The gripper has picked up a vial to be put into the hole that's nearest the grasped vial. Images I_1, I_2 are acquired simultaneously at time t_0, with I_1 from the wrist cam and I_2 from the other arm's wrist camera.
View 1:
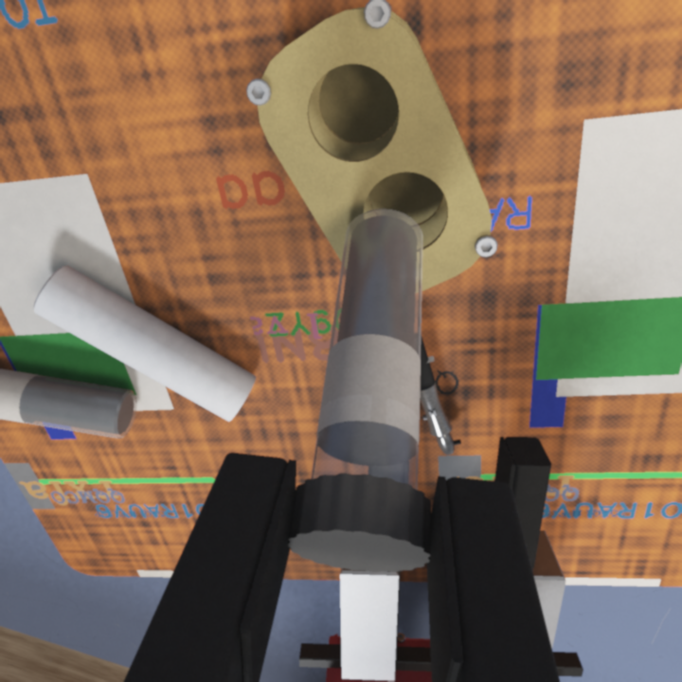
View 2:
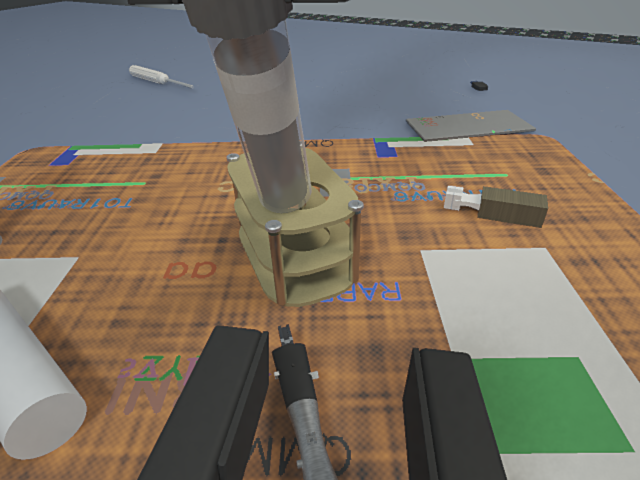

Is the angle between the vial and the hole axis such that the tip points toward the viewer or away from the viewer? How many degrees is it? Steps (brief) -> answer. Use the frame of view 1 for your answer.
If it were straight, the vial would be seen about 22° from end-on
It's seen about 43° from end-on
Its back end leans 43 - 22 = 21° away from the viewer, so its tip points toward the viewer
Answer: 21° toward

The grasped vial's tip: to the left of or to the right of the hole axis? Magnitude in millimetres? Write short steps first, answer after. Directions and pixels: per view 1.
Tip at (384, 237), hole at (405, 214)
Gap along the axis ≈ 4.0 mm
Pushed straight in, it lands at (384, 232)
Its miss has a component of 19.5 px to the left
Scale that way ≈ 3.29 px/mm
Offset = 19.5 / 3.29 = 5.9 mm
Answer: 5.9 mm left

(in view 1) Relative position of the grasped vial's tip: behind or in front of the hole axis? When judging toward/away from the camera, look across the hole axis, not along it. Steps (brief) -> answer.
View 1: tip at (384, 237), hole at (405, 214)
View 2: tip at (285, 192), hole at (301, 194)
Let g be the gap along the axis, d the offset away from view 1's camera, and s the offset to the right in view 1
s ≈ -5.9 mm
In view 1 it looks 6.5 mm out along the axis: 0.33 g + 0.94 d + 0.05 s = 6.5
In view 2 it looks 1.2 mm out along the axis: 0.86 g - 0.49 d - 0.1 s = 1.2
Solving: g = 4.0 mm, d = 5.8 mm
Answer: Behind
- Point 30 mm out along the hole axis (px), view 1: (404, 254)
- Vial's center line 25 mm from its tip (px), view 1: (379, 300)
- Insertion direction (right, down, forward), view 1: [0.11, -0.53, 0.84]
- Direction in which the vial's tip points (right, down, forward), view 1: [0.10, -0.81, 0.58]
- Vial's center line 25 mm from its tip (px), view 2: (275, 152)
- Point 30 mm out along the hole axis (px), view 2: (297, 131)
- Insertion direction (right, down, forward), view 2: [0.03, 0.80, 0.59]
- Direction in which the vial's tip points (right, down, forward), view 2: [0.08, 0.53, 0.84]
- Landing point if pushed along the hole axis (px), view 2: (285, 200)
